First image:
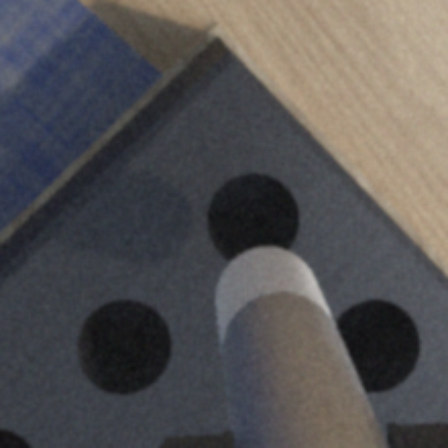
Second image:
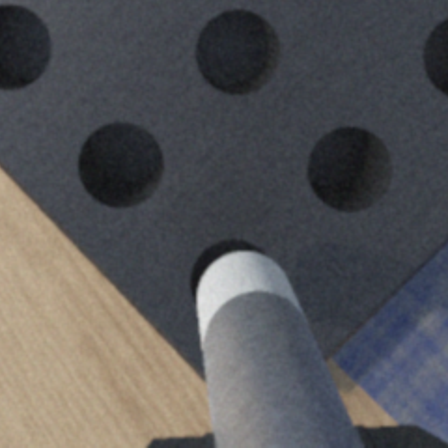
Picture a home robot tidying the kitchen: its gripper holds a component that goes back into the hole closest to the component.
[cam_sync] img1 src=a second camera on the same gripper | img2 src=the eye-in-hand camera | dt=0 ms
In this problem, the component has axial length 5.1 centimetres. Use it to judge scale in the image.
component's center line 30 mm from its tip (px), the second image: [277, 417]
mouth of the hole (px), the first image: [253, 220]
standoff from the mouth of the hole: 17 mm
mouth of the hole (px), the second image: [233, 282]
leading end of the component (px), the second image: [244, 297]
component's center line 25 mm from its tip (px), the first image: [295, 403]
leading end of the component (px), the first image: [266, 297]

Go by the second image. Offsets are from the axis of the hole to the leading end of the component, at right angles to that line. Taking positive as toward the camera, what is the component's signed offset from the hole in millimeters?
+5 mm
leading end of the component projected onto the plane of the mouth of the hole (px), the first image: [252, 249]
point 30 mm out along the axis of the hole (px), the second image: [252, 373]
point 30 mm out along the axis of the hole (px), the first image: [282, 303]
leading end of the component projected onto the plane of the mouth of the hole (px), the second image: [234, 255]
